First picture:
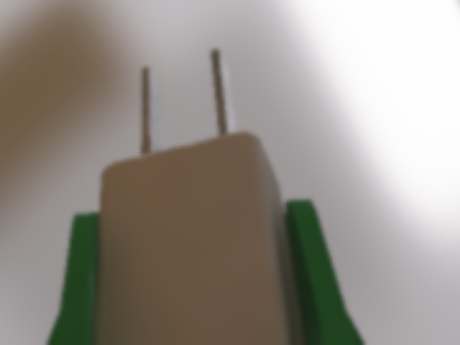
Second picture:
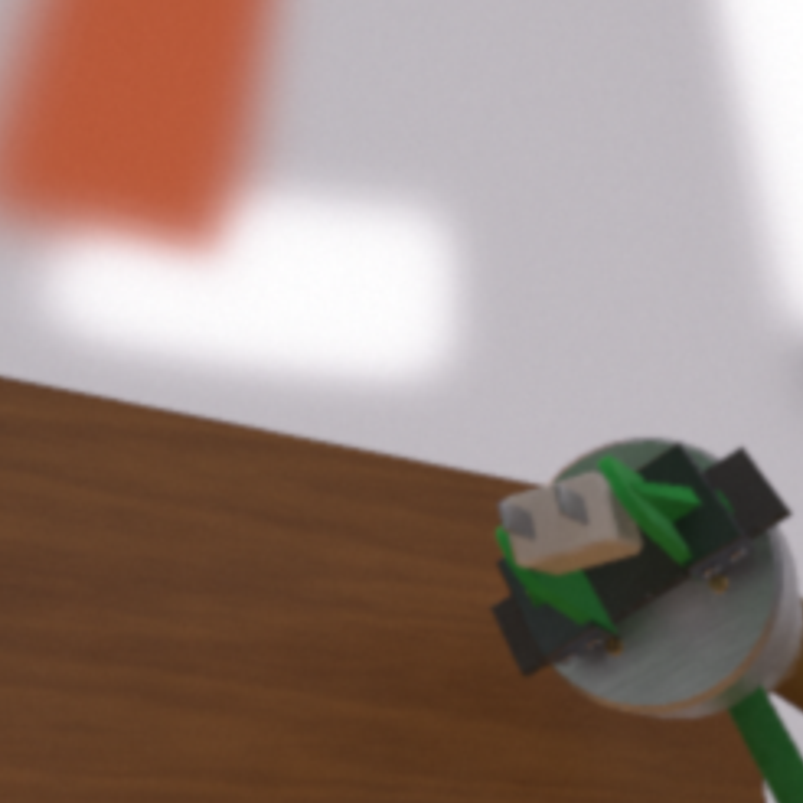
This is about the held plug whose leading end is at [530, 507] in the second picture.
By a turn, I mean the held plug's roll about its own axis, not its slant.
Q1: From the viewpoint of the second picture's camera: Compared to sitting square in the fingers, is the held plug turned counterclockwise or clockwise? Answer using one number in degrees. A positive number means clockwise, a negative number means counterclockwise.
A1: 16.6

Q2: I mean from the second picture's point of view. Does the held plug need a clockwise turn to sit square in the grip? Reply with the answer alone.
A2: no

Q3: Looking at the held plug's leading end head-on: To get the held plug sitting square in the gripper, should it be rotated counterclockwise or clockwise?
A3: counterclockwise

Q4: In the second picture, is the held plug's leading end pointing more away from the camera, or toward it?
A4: toward

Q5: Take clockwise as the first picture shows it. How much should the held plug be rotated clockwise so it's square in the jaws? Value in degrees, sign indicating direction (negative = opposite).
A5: 16.6
